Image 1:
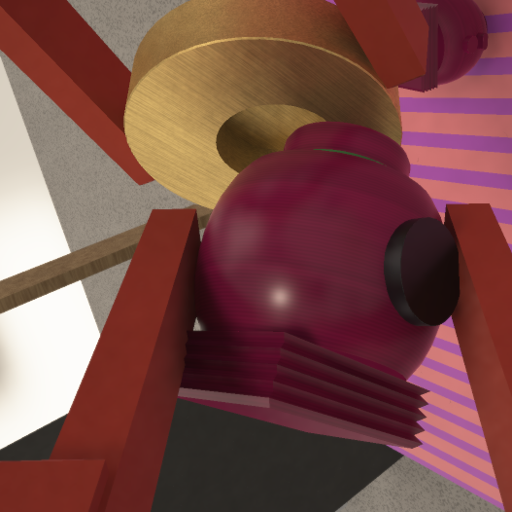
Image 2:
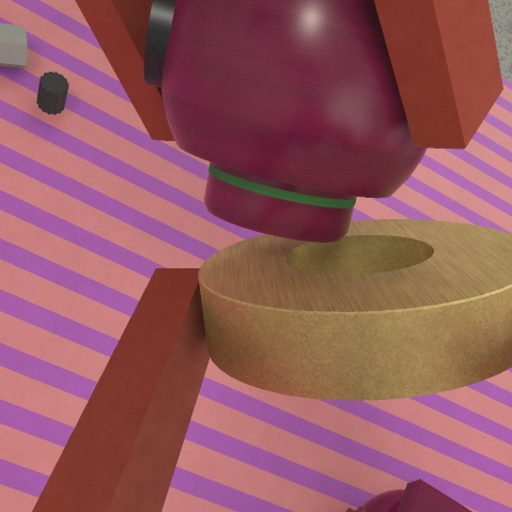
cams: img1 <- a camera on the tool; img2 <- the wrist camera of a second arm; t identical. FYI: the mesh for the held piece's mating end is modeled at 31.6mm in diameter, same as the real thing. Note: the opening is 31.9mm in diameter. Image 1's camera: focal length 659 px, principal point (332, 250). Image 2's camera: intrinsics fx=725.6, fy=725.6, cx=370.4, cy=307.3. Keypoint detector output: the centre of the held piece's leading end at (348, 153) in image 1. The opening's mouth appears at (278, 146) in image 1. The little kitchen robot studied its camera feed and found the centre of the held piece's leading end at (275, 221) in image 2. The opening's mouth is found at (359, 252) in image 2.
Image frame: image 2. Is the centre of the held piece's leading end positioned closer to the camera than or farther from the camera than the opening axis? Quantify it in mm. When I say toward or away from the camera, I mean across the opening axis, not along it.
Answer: farther, 6.6 mm
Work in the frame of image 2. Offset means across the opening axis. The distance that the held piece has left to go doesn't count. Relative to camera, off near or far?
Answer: Far
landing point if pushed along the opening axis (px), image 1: (347, 133)
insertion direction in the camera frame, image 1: [-0.02, -0.87, 0.50]
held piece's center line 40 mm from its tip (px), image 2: (316, 31)
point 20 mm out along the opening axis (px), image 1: (276, 211)
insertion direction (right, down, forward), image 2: [0.04, 0.94, 0.33]
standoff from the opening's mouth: 6.6 mm
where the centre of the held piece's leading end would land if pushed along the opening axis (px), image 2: (278, 250)
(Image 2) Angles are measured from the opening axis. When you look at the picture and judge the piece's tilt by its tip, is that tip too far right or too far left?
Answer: The tip is too far left.
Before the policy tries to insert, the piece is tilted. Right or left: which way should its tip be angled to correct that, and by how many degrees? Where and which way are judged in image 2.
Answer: Right, 16.7 degrees
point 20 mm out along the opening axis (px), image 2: (354, 158)
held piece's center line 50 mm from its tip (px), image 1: (306, 350)
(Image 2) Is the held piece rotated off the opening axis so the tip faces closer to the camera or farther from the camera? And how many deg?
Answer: closer, 1.5 degrees
